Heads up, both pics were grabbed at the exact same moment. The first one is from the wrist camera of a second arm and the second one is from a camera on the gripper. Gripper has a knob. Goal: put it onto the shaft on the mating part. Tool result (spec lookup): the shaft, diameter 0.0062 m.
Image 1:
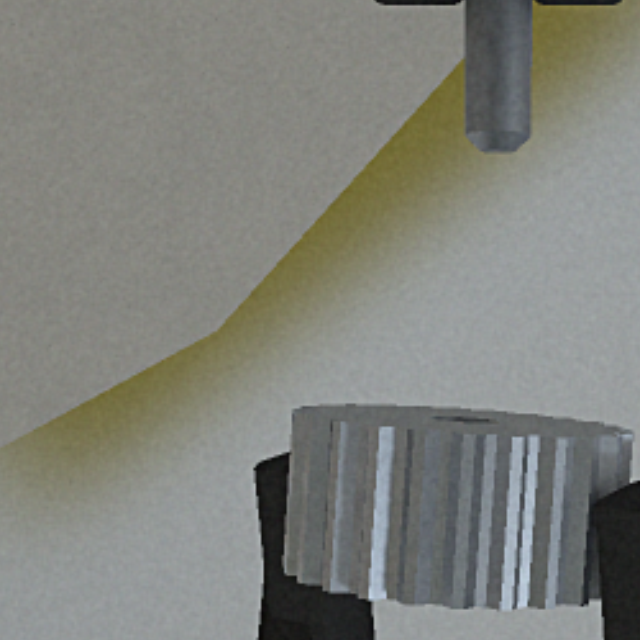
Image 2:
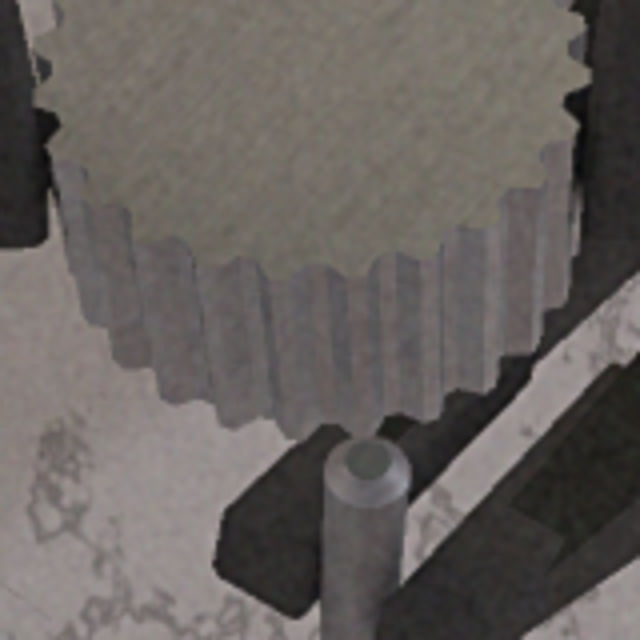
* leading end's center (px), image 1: (464, 419)
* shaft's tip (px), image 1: (498, 151)
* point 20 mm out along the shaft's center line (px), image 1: (497, 370)
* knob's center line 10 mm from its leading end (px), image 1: (457, 527)
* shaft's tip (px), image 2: (368, 460)
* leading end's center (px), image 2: (323, 231)
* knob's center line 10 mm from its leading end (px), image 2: (314, 116)
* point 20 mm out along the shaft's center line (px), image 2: (379, 282)
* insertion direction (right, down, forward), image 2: [-0.07, 0.44, 0.89]
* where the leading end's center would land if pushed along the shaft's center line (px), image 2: (317, 458)
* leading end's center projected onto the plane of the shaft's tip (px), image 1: (464, 153)
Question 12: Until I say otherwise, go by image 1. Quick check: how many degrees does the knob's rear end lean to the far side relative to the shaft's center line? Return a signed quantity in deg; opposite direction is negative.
1
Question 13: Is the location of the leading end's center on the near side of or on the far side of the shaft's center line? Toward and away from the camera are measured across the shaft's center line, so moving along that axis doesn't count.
far side
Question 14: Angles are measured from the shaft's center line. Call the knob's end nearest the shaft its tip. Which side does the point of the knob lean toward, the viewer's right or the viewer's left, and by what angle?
The viewer's right, 4°
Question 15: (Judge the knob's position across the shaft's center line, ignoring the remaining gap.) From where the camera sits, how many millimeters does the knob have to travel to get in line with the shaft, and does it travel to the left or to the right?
3.1 mm, to the right
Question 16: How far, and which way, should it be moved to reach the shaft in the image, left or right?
3.1 mm right
